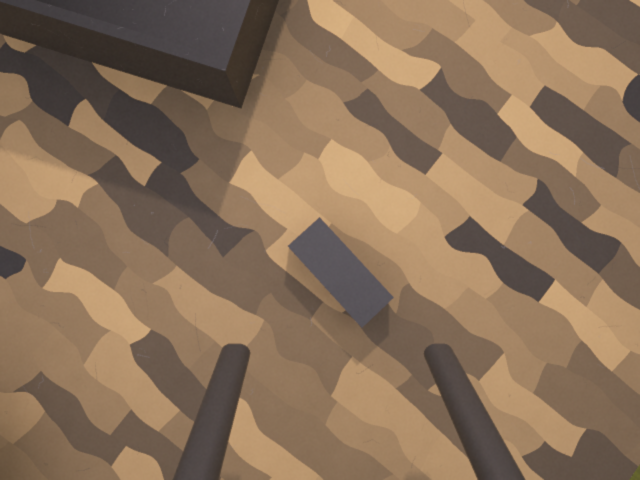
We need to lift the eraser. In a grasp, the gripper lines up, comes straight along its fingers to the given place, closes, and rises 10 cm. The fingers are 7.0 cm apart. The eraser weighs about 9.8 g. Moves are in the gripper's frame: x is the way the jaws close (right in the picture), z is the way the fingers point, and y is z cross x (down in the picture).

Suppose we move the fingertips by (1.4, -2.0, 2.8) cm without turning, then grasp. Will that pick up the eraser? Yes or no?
No

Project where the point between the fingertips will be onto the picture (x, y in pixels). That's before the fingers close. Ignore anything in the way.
(366, 277)

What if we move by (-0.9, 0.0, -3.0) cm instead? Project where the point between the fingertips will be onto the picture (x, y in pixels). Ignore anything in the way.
(316, 406)

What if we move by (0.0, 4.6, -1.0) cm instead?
(335, 458)
